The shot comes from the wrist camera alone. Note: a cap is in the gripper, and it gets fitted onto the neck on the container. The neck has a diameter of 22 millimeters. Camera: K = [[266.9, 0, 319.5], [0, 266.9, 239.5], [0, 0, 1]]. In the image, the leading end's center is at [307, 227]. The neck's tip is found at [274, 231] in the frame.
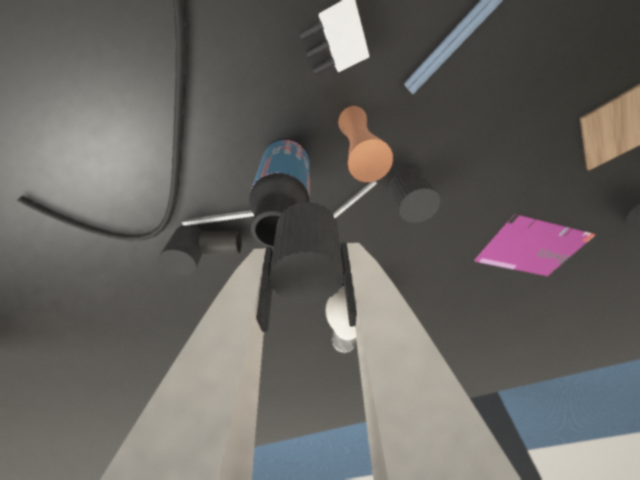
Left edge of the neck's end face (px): [251, 229]
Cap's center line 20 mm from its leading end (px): [307, 258]
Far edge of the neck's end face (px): [274, 248]
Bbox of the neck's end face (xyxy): [251, 212, 297, 249]
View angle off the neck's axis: 38°
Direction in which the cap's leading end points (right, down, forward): [-0.03, -0.63, 0.78]
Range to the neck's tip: 12.4 cm
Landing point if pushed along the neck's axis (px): [307, 223]
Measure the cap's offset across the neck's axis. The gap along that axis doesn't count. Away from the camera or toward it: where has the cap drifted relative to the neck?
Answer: Toward it
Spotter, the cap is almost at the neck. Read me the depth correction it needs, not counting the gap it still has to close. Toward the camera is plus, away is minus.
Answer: -6 mm
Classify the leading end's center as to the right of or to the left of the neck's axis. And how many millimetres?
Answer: 14 mm right
